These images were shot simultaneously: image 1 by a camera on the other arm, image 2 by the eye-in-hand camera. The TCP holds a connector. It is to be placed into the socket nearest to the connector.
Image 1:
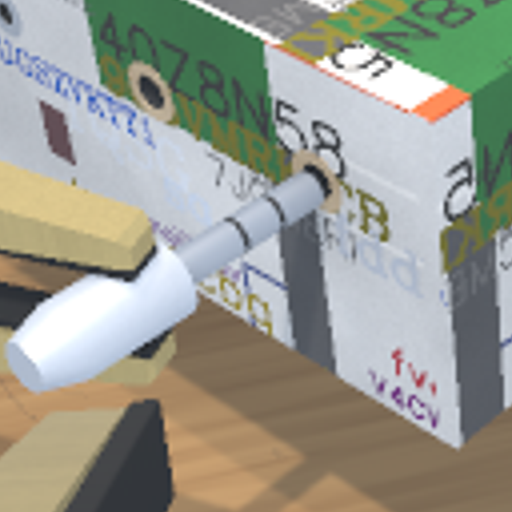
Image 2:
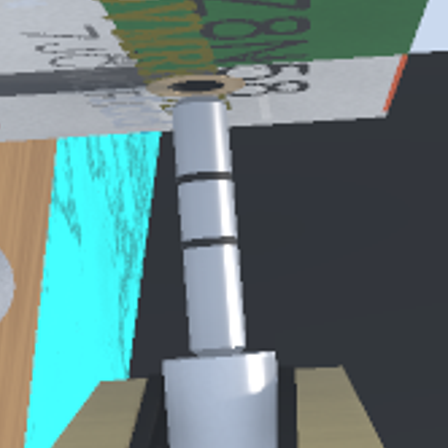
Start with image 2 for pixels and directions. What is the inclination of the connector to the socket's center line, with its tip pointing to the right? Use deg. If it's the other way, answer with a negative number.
-1.2
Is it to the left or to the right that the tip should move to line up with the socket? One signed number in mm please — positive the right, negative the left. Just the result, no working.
0
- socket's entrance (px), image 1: (316, 181)
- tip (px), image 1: (313, 186)
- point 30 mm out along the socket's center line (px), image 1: (173, 274)
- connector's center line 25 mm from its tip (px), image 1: (193, 261)
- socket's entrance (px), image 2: (196, 86)
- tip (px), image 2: (198, 99)
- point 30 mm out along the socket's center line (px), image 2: (211, 344)
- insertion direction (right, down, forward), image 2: [-0.06, -1.00, 0.05]
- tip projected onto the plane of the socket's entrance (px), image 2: (197, 87)
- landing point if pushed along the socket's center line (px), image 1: (319, 182)
